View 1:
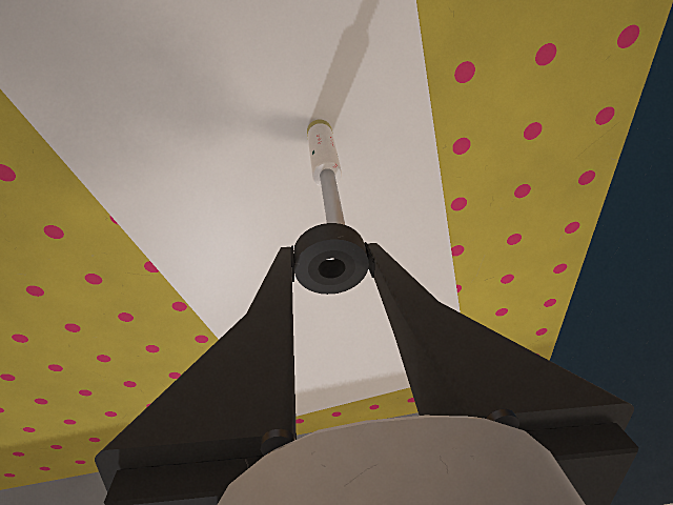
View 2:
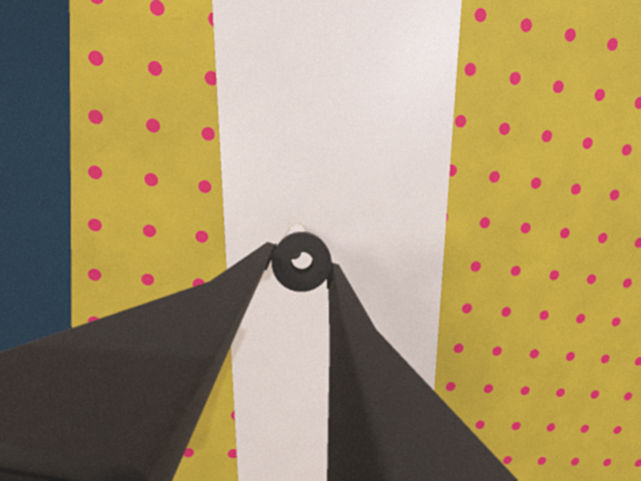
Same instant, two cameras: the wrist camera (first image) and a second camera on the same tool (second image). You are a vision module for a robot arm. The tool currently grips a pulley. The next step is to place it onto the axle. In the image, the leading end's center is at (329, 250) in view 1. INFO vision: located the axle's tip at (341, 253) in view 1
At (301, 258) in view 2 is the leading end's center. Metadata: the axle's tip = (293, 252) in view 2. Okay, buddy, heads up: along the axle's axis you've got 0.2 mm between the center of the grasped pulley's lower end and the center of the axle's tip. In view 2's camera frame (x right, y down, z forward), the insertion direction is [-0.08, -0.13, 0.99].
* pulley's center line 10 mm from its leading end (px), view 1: (331, 267)
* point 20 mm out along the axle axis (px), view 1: (347, 289)
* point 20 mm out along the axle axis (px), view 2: (292, 260)
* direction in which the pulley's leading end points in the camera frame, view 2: [-0.08, -0.13, 0.99]
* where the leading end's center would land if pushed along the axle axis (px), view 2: (301, 258)
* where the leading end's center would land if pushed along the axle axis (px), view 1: (329, 250)
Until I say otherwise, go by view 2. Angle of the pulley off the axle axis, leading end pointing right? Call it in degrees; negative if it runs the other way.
0
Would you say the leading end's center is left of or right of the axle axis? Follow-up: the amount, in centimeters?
right, 0.4 cm
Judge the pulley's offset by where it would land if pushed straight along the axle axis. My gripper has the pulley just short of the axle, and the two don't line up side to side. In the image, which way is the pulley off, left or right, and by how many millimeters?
Right, 4 mm
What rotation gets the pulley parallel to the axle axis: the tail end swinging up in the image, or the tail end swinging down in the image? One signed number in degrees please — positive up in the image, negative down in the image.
0
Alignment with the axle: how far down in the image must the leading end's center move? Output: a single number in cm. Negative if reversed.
-0.3
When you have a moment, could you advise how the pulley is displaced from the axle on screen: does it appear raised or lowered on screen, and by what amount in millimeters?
Lowered, 3 mm
